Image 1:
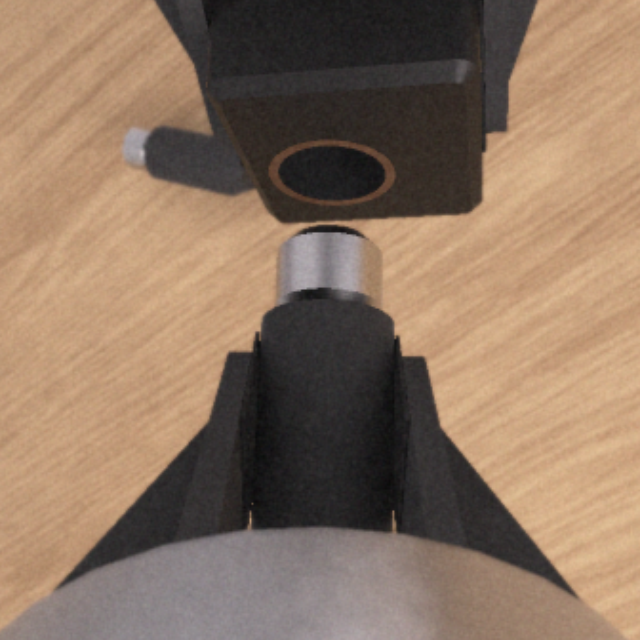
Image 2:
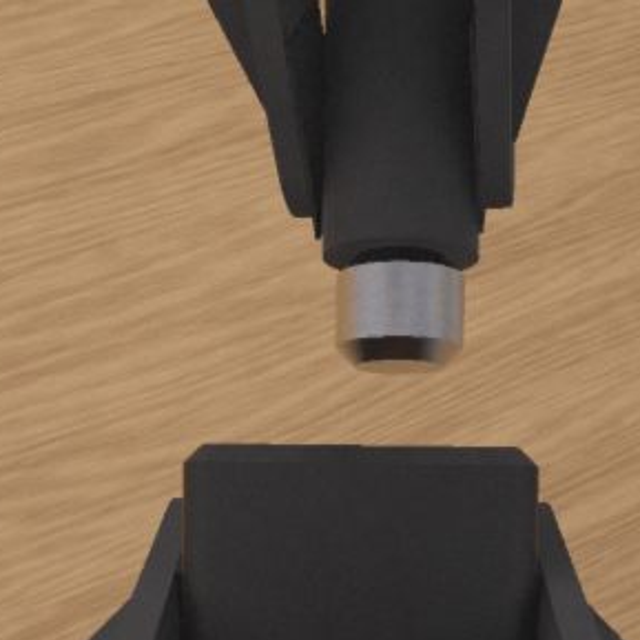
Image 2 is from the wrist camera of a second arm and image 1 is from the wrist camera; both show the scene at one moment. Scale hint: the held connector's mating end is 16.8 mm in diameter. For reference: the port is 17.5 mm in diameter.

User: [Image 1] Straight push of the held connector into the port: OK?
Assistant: Yes. It's lined up and straight, so slide it straight in.
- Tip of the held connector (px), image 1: (330, 241)
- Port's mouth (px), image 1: (332, 174)
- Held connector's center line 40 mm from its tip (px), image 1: (323, 492)
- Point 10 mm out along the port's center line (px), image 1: (330, 230)
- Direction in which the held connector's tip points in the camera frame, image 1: [0.01, -0.95, 0.30]
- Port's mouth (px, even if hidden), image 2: (397, 459)
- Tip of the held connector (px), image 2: (399, 367)
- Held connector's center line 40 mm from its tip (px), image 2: (403, 56)
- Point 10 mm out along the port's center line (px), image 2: (398, 382)
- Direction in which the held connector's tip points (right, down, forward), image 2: [-0.01, 1.00, 0.01]
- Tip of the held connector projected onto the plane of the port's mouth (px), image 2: (397, 459)
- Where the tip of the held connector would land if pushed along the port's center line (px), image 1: (332, 175)
